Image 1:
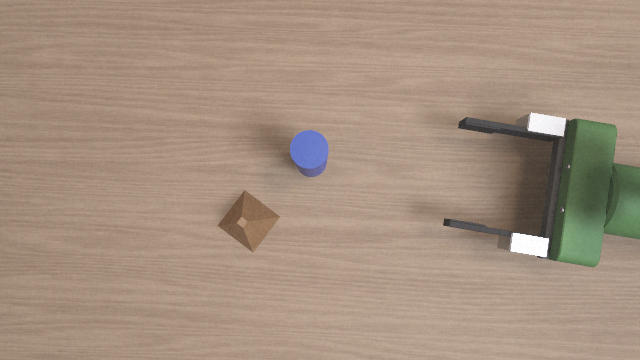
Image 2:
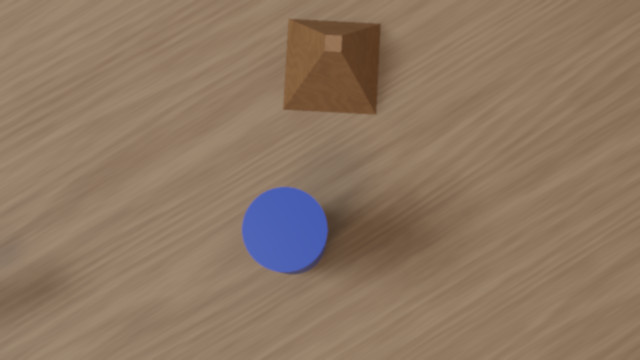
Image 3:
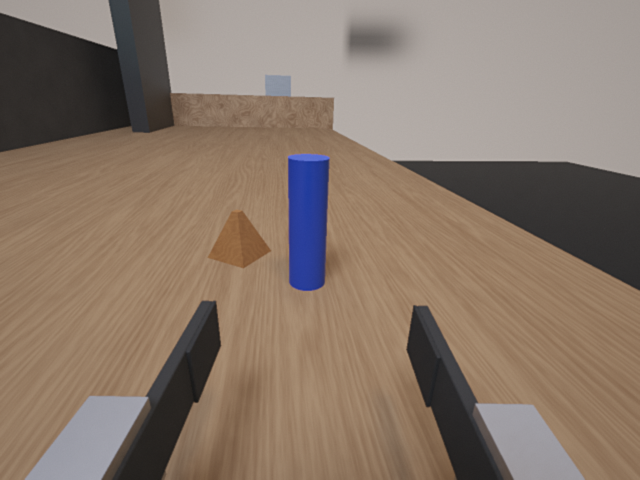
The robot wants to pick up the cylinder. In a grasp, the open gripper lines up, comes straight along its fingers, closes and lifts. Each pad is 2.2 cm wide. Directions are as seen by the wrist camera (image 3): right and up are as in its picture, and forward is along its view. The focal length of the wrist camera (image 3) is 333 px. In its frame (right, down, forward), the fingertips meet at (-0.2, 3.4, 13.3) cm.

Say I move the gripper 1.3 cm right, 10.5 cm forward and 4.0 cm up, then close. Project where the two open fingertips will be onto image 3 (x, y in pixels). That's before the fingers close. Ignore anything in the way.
(281, 230) and (387, 232)

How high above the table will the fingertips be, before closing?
4.4 cm

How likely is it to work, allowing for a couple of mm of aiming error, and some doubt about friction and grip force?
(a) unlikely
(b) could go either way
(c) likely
b
